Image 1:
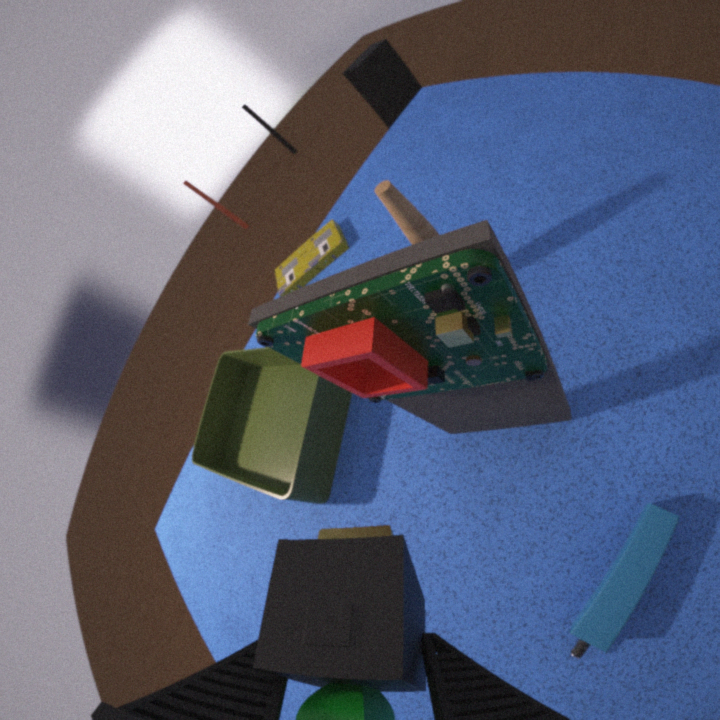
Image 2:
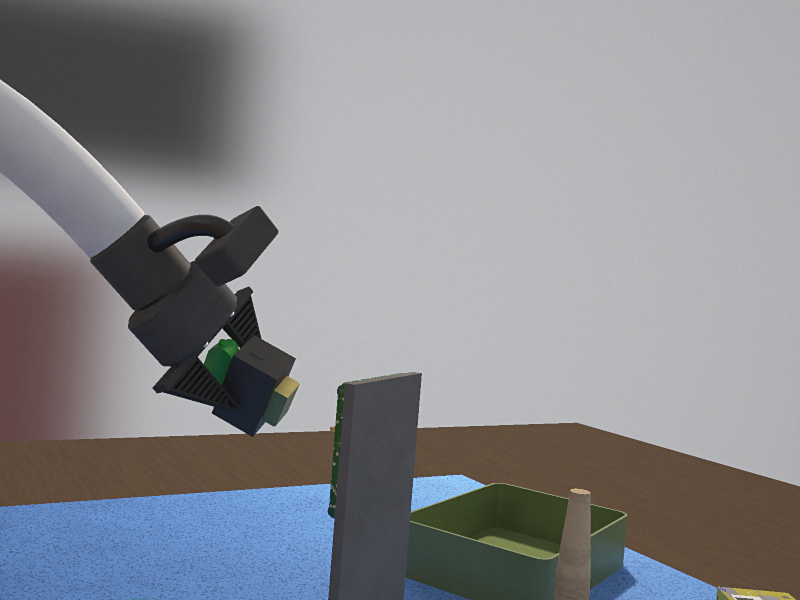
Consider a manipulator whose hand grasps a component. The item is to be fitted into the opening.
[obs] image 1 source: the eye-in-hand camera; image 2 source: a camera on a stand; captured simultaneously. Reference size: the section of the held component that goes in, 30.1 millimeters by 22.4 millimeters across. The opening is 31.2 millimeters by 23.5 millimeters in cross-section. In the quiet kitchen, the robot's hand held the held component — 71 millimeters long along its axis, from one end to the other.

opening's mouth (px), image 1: (366,378)
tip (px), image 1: (365,546)
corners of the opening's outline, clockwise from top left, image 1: (316,369), (368,358), (413,387), (365,394)
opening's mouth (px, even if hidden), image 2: (363,417)
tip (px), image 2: (287,405)
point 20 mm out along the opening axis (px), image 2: (339,413)
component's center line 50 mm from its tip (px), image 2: (230,372)
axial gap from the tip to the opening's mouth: 61.6 mm
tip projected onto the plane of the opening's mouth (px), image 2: (359,417)
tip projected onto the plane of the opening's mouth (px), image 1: (379,375)
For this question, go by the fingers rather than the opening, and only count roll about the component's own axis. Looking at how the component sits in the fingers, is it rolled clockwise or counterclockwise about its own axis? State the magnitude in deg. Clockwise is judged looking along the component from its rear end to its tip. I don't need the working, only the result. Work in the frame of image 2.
counterclockwise, 18 degrees
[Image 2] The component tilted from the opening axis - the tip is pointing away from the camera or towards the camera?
away
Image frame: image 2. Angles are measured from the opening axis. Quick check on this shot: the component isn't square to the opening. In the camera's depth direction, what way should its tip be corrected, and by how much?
Toward the camera, 25°
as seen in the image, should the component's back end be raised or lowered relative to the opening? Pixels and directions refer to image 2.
it should be lowered.
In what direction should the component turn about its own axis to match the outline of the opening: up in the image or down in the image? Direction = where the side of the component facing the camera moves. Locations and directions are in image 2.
up
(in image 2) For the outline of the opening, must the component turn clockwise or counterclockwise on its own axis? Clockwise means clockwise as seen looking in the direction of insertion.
counterclockwise
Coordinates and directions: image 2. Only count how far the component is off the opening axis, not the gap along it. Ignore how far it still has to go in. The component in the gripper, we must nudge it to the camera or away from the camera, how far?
Away from the camera, 6.3 mm.
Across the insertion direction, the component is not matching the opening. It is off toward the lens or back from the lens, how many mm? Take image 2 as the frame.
Toward the lens, 6.3 mm.
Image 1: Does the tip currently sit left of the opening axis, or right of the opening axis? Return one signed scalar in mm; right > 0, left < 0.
4.7
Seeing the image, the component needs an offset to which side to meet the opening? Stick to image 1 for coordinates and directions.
The left
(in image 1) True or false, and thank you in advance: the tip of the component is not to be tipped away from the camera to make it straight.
True
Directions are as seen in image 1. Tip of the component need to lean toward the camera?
Yes
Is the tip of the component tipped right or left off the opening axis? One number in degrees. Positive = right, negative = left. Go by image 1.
-1
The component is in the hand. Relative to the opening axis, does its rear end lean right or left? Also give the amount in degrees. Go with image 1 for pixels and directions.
right, 1 degree
